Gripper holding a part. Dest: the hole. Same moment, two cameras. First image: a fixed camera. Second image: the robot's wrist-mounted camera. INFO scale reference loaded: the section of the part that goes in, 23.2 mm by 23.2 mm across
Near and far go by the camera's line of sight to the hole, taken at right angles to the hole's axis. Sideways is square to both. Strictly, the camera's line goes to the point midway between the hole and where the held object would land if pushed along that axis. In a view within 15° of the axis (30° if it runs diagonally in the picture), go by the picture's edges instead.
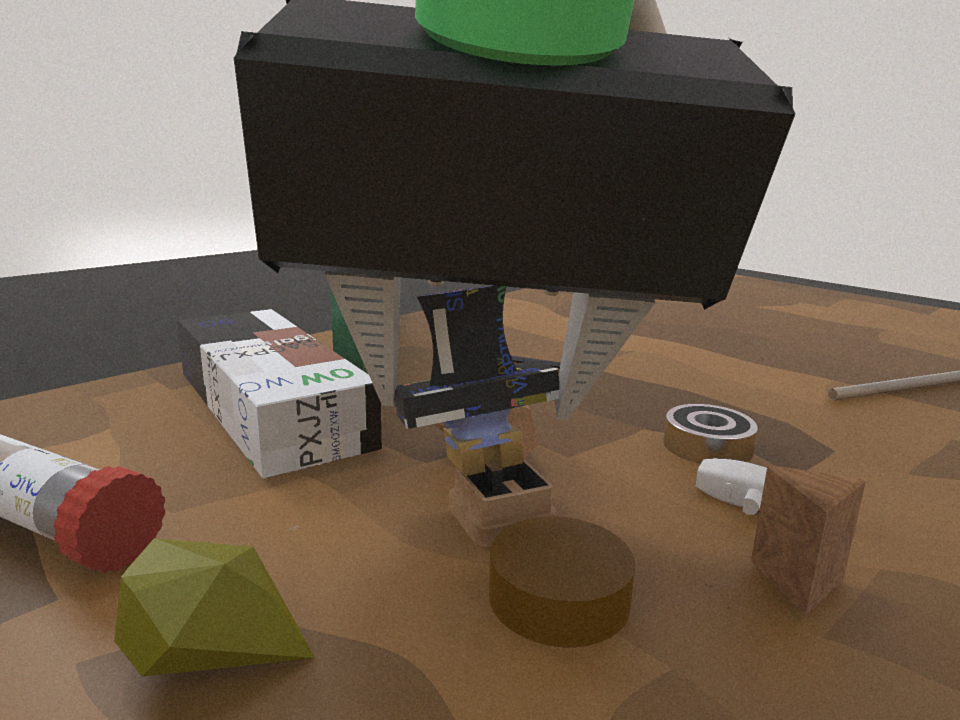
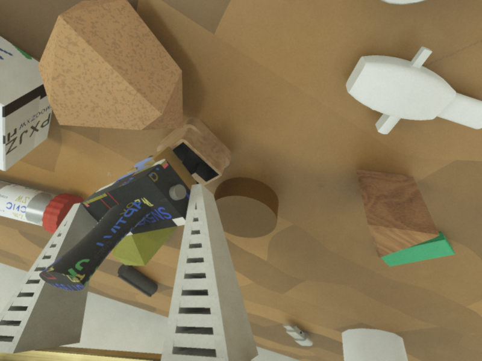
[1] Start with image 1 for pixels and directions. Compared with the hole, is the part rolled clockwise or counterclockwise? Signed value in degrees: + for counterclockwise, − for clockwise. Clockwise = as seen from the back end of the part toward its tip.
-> -7
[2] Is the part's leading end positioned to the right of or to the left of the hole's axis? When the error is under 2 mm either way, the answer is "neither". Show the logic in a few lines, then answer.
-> Tip at (484, 461), hole at (502, 475)
Gap along the axis ≈ 4.0 mm
Pushed straight in, it lands at (484, 470)
Its miss has a component of 18.3 px left
Scale that way ≈ 2.65 px/mm
Offset = 18.3 / 2.65 = 6.9 mm
So: Left
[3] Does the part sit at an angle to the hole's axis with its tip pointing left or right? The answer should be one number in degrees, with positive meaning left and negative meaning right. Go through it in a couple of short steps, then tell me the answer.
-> Tip at (484, 461)
50 mm back along its center line: (467, 331)
If it were straight, that would be at (488, 334)
The difference has a component of 21.4 px left
At about 2.78 px/mm, that's 21.4 / 2.78 = 7.7 mm
Its back end leans asin(7.7 / 50) = 9° that way, so its tip points right
So: -9
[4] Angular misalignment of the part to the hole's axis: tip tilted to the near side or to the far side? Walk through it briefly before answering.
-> If it were straight, the part would be seen about 63° from end-on
It's seen about 71° from end-on
Its back end leans 71 - 63 = 8° to the far side, so its tip points to the near side
So: Near side
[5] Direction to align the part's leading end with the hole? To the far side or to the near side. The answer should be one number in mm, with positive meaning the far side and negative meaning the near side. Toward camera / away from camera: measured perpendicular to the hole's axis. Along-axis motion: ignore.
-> -3.3
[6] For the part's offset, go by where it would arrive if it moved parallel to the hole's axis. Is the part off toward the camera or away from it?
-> away
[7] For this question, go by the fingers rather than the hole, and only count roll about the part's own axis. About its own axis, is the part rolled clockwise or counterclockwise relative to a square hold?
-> Counterclockwise
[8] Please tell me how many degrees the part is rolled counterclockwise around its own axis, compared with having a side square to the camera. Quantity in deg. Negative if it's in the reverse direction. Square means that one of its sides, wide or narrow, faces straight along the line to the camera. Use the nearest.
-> 15
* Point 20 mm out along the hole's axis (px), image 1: (504, 426)
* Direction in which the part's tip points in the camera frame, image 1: [0.13, 0.98, 0.18]
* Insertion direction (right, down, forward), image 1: [-0.02, 0.95, 0.32]
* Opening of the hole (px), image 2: (186, 169)
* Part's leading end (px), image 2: (169, 170)
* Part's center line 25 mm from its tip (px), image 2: (138, 201)
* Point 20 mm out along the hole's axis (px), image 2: (172, 196)
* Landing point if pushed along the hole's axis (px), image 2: (172, 165)
